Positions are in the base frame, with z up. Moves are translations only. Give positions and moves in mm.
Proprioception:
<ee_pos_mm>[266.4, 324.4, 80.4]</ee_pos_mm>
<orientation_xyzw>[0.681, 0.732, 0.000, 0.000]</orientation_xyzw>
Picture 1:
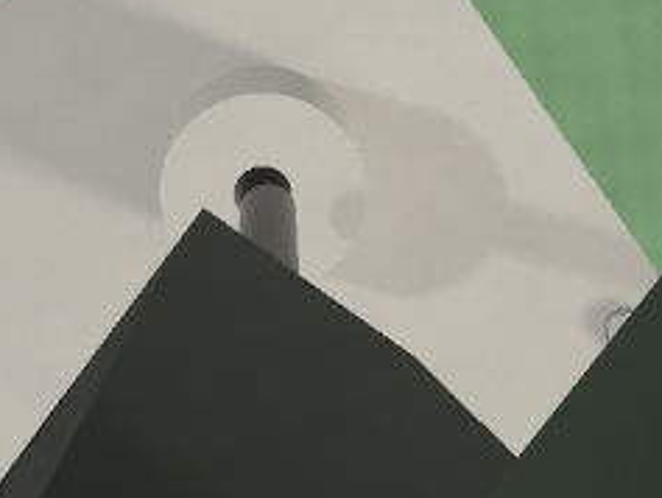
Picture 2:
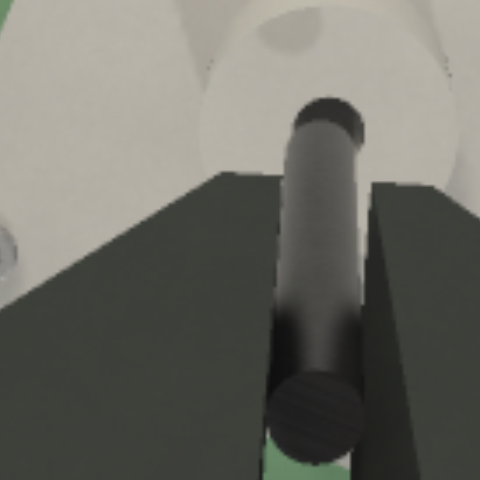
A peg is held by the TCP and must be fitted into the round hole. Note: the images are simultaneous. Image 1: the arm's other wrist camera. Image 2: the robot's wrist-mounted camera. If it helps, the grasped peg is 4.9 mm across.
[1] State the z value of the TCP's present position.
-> 80.4
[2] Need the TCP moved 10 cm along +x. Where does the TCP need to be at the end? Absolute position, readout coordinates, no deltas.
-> [366.4, 324.4, 80.4]
